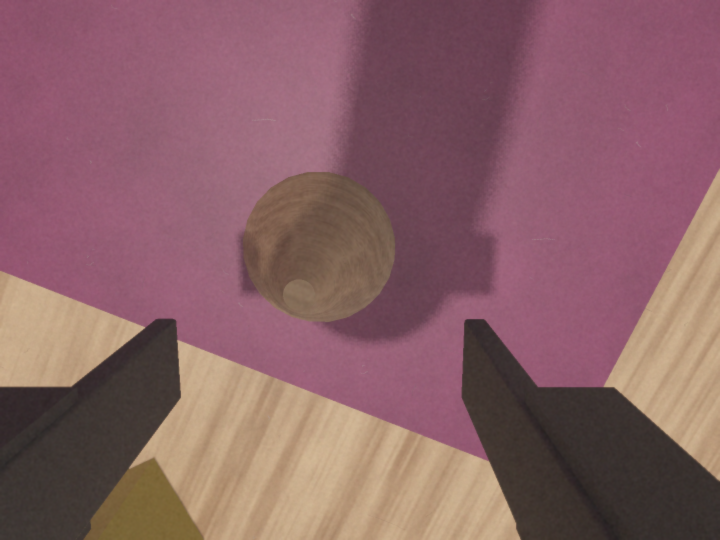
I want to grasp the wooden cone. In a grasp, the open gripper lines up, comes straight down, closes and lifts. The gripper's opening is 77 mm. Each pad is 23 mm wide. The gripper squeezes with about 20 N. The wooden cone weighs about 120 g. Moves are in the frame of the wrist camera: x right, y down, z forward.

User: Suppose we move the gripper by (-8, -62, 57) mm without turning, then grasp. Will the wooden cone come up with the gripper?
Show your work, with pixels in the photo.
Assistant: Open fingertips: (207, 168) and (414, 168)
Their height above the table: 79 mm
Way in: clear.
Between the pads: nothing. They close 18 mm to the side of it.
Answer: No.
